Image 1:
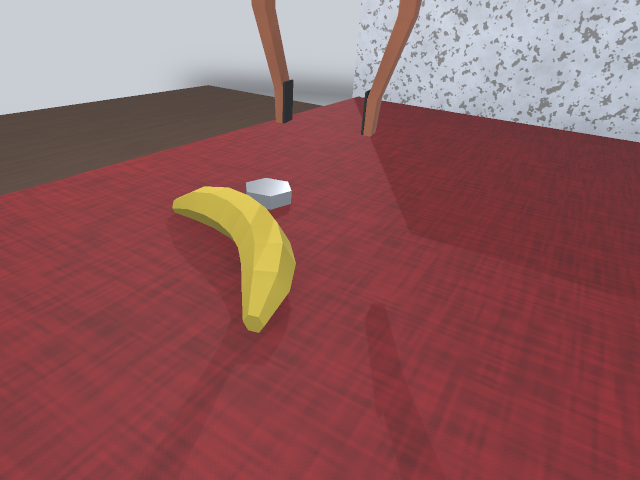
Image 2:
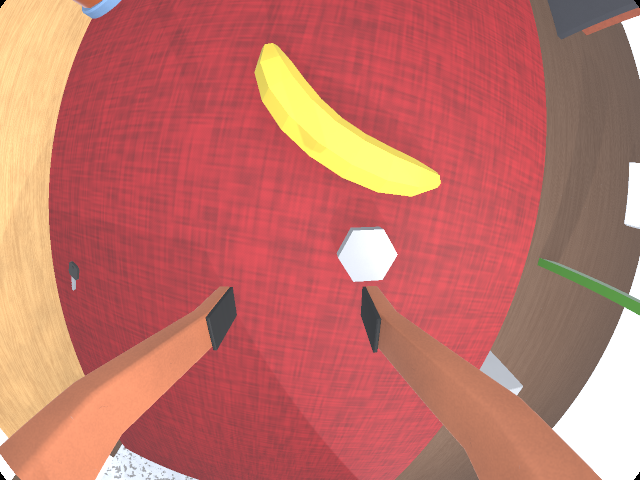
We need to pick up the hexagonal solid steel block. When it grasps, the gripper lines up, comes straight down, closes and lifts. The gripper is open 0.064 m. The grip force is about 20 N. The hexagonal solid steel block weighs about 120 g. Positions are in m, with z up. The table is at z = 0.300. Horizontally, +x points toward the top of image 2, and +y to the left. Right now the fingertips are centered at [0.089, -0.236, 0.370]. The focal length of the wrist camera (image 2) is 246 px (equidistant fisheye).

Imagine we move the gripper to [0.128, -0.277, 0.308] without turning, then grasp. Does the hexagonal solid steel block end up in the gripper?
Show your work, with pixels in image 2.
Open fingertips: [316, 210] and [403, 211]
Their height above the table: 0.008 m
Way in: clear.
Between the pads: nothing. They close 0.005 m to the side of it.
Answer: No.
